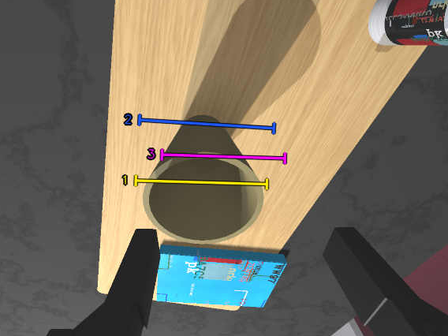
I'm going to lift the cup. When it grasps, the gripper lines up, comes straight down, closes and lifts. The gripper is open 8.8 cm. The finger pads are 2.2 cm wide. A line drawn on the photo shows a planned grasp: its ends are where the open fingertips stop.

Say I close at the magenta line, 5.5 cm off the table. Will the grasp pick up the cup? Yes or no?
No
